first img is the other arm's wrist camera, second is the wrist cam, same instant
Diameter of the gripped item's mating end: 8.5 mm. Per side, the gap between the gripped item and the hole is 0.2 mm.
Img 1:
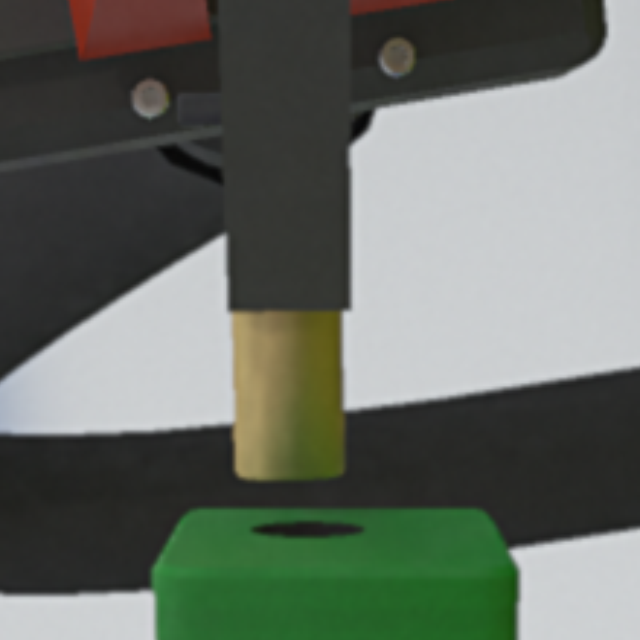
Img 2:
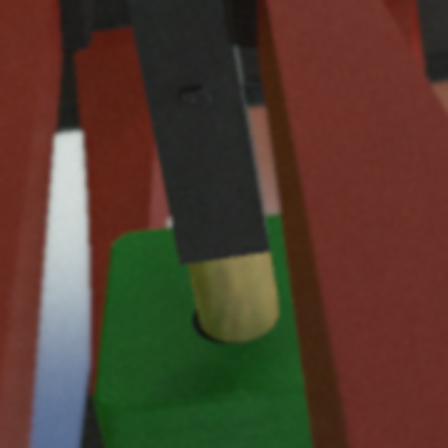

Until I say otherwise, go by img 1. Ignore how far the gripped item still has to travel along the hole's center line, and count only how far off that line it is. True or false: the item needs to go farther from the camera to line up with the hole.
False
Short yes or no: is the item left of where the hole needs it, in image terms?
Yes
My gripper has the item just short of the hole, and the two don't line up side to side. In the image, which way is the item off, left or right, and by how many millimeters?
Left, 1 mm
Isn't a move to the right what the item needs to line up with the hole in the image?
Yes
